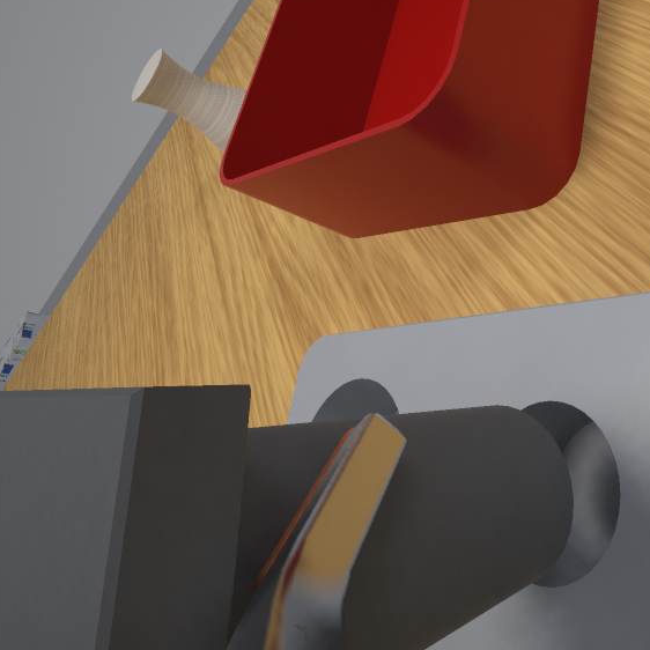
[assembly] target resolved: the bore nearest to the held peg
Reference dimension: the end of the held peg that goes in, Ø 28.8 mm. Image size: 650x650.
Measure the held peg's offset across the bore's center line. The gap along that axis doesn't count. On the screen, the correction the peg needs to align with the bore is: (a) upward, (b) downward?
(a) upward
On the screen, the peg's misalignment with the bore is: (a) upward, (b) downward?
(b) downward
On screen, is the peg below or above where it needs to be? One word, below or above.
below
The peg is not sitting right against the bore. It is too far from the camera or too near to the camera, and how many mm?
Too far from the camera, by 1 mm.
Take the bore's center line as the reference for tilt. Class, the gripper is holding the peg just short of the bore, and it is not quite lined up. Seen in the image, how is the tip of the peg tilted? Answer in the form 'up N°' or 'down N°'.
up 10.6°
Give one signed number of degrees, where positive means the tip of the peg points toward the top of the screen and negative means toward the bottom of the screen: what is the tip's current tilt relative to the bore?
10.6
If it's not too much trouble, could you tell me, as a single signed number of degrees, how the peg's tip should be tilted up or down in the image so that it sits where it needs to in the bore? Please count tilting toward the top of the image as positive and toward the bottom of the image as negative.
-10.6°
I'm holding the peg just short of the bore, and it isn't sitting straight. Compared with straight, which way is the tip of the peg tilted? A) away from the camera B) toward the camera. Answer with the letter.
A
